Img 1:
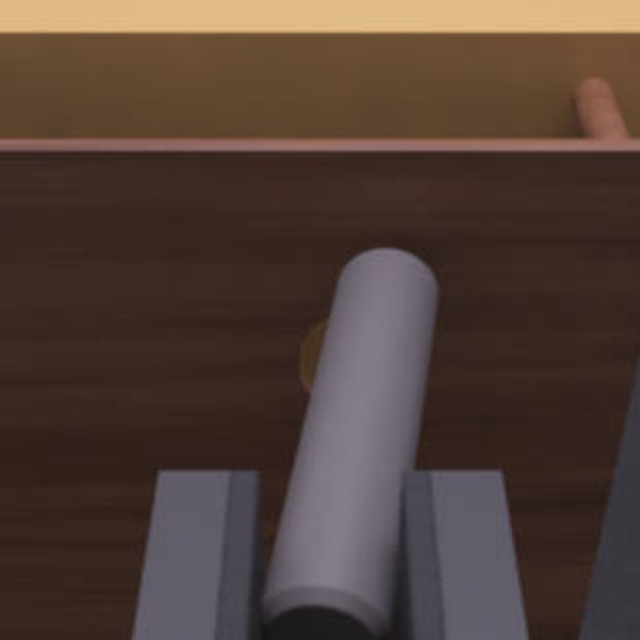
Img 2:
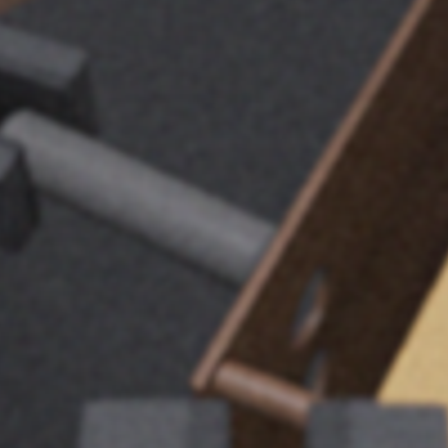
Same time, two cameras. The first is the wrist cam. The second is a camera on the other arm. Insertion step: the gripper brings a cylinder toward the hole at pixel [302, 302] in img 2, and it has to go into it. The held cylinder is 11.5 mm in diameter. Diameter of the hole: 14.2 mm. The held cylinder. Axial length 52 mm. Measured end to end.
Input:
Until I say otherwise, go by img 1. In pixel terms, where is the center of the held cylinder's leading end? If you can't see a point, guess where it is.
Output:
(388, 287)
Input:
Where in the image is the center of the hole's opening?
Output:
(356, 362)
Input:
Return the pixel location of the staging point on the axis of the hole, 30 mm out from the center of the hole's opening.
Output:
(360, 527)
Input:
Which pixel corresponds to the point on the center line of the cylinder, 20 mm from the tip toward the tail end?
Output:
(367, 399)
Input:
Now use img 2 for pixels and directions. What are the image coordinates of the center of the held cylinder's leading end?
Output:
(272, 267)
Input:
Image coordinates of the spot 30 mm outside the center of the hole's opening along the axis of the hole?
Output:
(136, 240)
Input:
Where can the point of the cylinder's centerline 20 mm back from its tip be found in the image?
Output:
(167, 216)
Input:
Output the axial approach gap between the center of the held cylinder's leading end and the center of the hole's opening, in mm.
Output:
3.1
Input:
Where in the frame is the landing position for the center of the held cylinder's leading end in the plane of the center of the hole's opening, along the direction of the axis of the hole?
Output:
(290, 274)
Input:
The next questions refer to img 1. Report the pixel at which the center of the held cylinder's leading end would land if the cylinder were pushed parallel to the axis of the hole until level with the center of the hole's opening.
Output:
(388, 273)
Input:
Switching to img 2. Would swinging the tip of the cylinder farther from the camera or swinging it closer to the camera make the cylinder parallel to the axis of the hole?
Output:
farther
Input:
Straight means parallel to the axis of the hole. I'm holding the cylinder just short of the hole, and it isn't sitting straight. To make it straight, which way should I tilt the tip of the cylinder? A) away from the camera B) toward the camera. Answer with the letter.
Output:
A
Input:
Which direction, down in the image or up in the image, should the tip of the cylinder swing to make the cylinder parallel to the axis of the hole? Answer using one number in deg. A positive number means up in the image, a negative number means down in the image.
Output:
+5.4
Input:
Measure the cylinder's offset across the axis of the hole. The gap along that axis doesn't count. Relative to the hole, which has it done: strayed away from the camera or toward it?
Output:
toward
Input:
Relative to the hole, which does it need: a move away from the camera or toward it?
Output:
away
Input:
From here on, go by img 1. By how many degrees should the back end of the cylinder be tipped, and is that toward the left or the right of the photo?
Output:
8.4°, toward the right.
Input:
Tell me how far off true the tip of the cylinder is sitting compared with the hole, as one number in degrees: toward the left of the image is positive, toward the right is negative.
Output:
-8.4°
